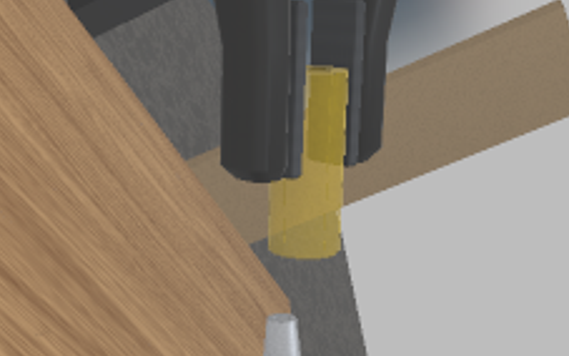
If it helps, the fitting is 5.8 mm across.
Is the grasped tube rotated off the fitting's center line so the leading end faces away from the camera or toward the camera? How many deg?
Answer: away, 1 deg
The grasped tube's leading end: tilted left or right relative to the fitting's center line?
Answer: left
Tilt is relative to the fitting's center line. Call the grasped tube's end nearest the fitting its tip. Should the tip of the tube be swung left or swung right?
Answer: It should be swung right.
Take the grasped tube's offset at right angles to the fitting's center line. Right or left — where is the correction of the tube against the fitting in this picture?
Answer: Left
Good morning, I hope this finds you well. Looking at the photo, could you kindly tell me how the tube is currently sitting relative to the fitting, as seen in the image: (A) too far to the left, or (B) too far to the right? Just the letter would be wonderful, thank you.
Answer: B
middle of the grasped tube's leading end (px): (303, 250)
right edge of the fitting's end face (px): (296, 317)
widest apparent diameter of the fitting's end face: 29 px
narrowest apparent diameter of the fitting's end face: 9 px
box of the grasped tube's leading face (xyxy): [268, 240, 339, 260]
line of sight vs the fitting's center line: 71 deg
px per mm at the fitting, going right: 6.6
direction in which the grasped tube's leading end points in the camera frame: [-0.02, 0.96, 0.28]
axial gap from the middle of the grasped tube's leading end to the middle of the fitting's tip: 10.9 mm
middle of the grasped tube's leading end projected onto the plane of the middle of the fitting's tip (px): (304, 319)
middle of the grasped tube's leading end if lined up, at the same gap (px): (280, 249)
